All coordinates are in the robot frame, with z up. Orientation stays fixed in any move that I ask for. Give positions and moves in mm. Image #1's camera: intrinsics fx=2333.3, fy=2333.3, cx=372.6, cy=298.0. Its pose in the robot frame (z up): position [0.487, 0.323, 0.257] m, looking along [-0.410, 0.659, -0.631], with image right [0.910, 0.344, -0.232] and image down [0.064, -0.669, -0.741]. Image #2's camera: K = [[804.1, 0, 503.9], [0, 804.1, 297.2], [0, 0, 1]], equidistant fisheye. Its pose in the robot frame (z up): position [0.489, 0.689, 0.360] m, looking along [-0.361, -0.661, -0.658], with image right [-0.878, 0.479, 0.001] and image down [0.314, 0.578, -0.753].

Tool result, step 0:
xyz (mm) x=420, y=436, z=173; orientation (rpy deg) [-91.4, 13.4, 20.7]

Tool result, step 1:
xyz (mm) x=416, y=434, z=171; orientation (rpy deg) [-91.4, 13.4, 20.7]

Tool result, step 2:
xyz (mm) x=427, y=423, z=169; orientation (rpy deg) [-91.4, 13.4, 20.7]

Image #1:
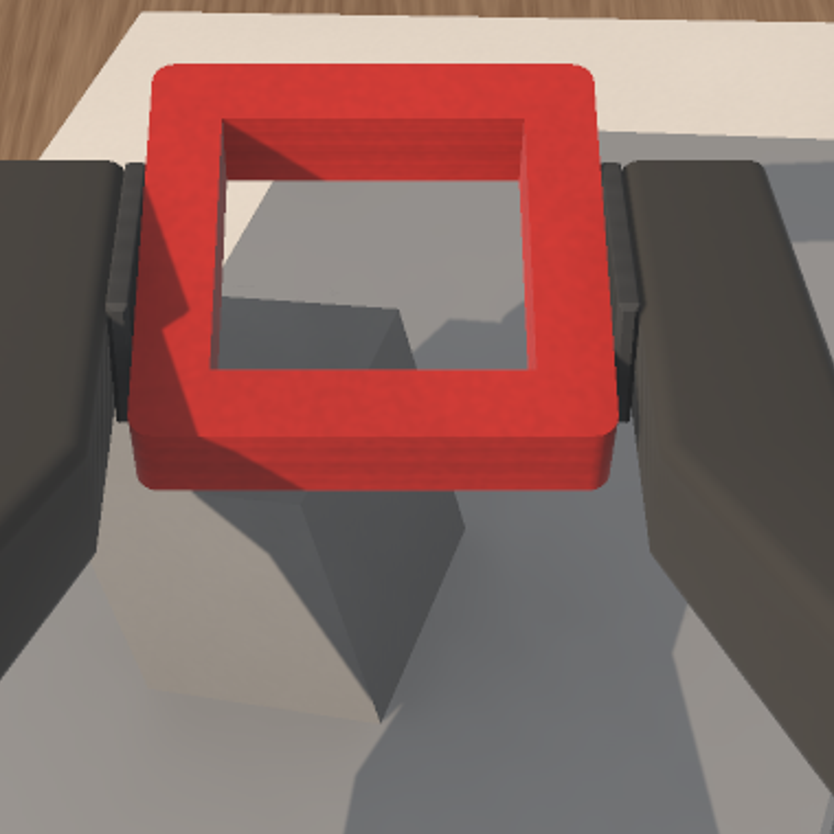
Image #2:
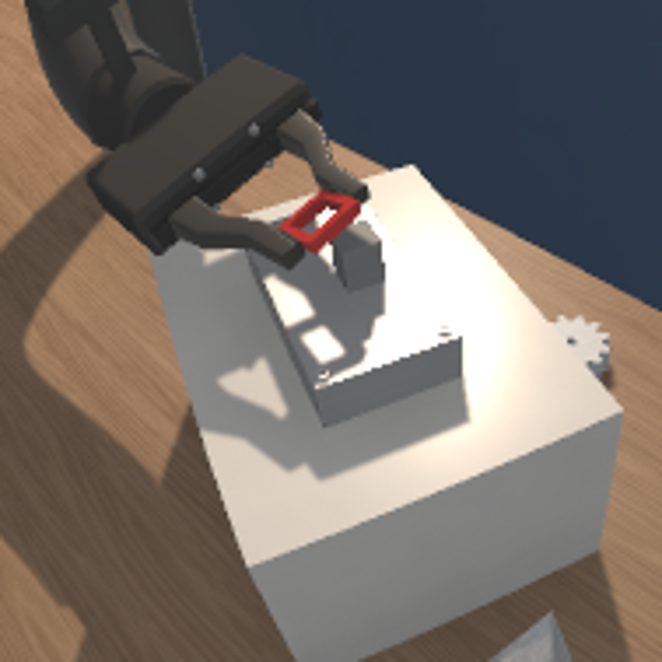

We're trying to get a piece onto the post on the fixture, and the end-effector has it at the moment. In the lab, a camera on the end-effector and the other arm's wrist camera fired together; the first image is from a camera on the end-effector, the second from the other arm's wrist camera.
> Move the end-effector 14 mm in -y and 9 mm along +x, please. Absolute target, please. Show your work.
Now at x=427, y=423, z=169
Move by x=9, y=-14, z=0
x: 427 + 9 = 436
y: 423 - 14 = 409
z: 169 + 0 = 169
=> x=436, y=409, z=169
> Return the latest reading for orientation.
[-91.4, 13.4, 20.7]
